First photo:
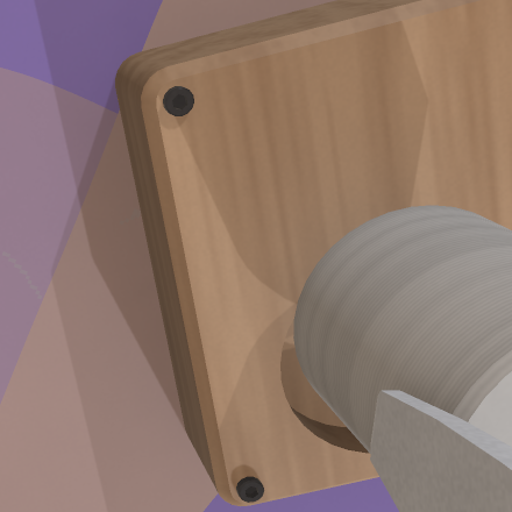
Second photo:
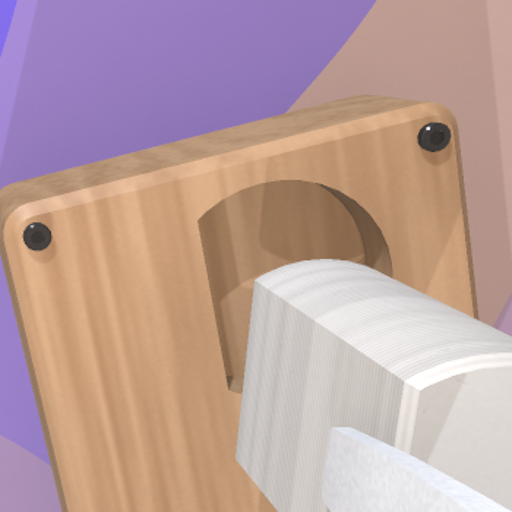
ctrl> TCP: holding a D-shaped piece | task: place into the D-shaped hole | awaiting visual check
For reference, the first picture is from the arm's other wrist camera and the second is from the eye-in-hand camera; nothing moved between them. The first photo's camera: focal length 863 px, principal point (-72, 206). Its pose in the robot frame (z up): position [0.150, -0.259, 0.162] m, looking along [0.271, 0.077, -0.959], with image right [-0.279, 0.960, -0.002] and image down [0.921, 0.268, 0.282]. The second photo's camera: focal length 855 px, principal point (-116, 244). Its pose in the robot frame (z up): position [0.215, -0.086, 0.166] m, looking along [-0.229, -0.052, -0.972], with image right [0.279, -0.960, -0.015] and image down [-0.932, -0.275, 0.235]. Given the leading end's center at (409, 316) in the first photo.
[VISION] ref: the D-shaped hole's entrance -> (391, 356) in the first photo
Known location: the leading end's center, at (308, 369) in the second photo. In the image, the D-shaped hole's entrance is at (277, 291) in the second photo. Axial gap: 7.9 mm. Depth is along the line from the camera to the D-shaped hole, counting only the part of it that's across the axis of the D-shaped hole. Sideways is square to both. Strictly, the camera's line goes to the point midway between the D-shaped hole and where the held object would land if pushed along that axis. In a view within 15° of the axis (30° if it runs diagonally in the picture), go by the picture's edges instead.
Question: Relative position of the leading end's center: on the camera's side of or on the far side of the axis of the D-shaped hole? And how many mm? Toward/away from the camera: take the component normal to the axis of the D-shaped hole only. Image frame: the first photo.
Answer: camera's side, 9.1 mm
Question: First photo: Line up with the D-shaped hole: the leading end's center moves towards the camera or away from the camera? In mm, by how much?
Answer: away, 9.1 mm
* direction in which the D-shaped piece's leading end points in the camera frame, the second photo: [0.01, -0.24, 0.97]
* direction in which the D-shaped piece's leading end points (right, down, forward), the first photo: [0.01, -0.28, 0.96]
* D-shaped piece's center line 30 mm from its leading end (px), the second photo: (414, 454)
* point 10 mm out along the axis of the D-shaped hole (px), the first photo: (422, 383)
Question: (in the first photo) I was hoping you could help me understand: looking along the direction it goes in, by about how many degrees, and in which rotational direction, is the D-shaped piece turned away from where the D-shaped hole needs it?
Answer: 15° clockwise
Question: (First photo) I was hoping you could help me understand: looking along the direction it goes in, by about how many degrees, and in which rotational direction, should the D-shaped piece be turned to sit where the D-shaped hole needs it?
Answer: 15° counterclockwise
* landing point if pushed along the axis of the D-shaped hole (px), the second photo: (287, 352)
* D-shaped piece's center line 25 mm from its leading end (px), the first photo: (505, 389)
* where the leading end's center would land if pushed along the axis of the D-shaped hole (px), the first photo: (385, 297)
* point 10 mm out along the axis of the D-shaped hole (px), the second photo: (304, 309)
